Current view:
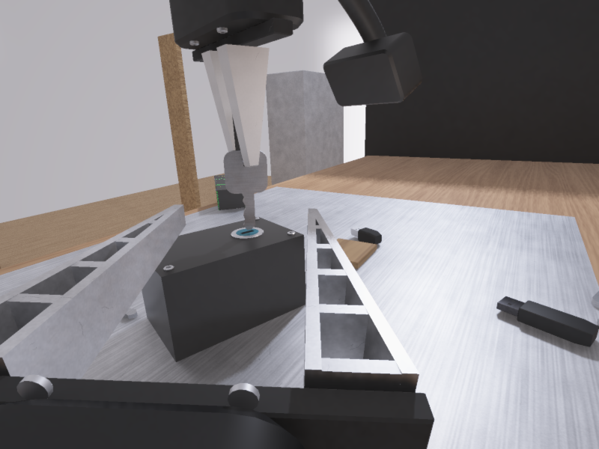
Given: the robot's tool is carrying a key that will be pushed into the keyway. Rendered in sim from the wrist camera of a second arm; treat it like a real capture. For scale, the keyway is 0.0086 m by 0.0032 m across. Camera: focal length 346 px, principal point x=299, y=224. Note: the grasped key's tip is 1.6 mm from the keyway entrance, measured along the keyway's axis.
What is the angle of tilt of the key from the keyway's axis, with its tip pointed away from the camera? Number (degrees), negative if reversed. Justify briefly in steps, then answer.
If it were straight, the key would be seen about 72° from end-on
It's seen about 70° from end-on
Its tail end leans 72 - 70 = 2° toward the camera, so its tip points away from the camera
=> 2

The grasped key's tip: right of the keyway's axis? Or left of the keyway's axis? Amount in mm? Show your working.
Tip at x=249, y=229, keyway at x=247, y=232
Gap along the axis ≈ 1.6 mm
Pushed straight in, it lands at x=249, y=231
Its miss has a component of 2.0 px right
Scale that way ≈ 1.61 px/mm
Offset = 2.0 / 1.61 = 1.2 mm
=> 1.2 mm right

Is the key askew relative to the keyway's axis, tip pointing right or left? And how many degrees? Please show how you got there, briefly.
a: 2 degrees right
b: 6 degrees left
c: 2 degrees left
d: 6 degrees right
Tip at x=249, y=229
30 mm back along its center line: x=246, y=181
If it were straight, that would be at x=245, y=181
The difference has a component of 1.4 px right
At about 1.69 px/mm, that's 1.4 / 1.69 = 0.8 mm
Its tail end leans asin(0.8 / 30) = 2° that way, so its tip points left
=> c
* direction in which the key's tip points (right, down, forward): [0.00, 0.94, 0.33]
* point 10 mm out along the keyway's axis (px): x=246, y=216
